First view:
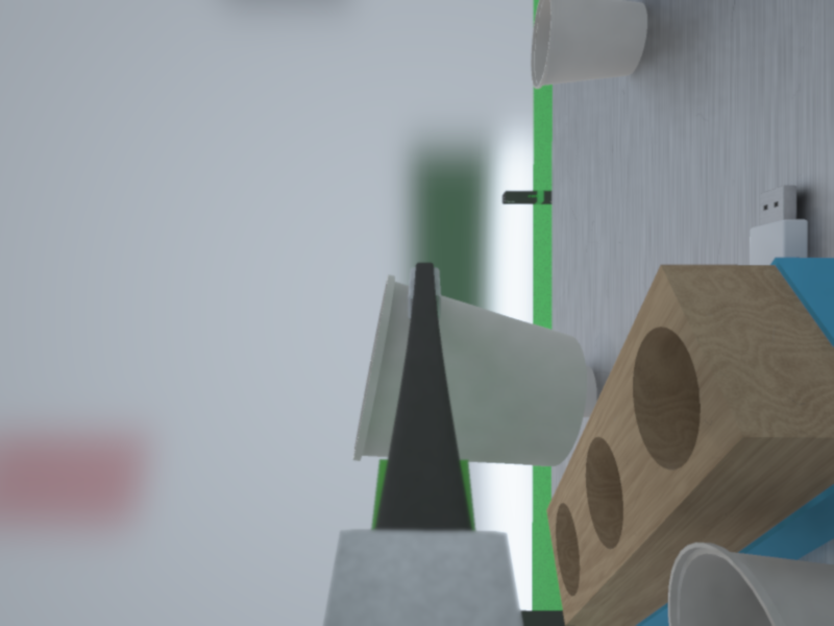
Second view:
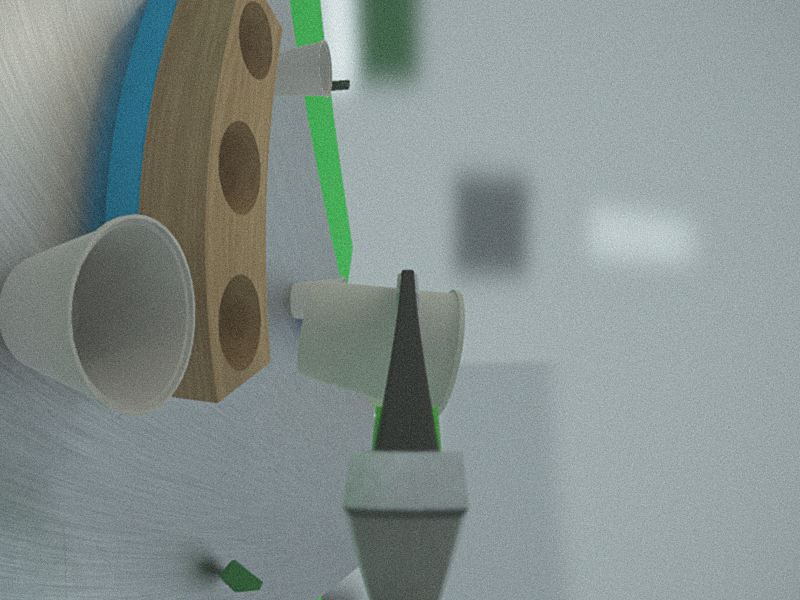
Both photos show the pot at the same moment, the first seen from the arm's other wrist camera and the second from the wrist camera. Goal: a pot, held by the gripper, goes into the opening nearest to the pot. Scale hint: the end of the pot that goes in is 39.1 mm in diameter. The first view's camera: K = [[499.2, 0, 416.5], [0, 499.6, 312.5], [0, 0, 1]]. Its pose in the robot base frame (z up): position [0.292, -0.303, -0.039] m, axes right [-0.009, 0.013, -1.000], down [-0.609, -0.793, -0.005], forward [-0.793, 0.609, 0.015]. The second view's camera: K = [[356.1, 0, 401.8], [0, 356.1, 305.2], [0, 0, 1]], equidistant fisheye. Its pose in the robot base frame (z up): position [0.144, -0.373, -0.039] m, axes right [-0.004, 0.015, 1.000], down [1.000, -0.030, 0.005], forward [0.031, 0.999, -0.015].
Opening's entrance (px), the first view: [661, 396]
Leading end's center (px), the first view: [556, 399]
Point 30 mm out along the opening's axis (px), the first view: [562, 395]
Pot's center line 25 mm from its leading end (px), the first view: [475, 384]
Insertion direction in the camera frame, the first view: [1.00, 0.00, -0.01]
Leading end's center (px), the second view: [310, 327]
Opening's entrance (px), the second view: [242, 322]
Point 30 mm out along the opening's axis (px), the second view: [306, 323]
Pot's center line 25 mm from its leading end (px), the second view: [369, 339]
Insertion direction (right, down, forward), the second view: [-1.00, 0.00, 0.01]
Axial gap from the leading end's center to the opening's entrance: 32.2 mm
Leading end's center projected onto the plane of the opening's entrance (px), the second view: [240, 326]
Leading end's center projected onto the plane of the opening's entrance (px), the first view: [665, 400]
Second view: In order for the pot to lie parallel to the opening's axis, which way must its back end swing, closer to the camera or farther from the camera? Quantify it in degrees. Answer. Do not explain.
5.9° closer
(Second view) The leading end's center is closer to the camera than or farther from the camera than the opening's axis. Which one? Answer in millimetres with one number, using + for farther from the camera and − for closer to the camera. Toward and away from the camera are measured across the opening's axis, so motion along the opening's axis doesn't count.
-1.7
